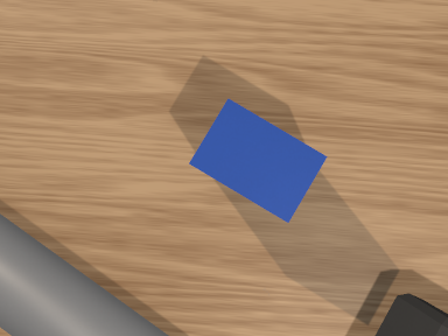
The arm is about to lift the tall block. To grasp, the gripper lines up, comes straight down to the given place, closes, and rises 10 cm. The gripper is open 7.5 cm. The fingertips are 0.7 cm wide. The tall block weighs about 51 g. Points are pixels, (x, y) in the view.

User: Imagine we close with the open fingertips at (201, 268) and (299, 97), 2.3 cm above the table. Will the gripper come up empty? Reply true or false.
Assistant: false
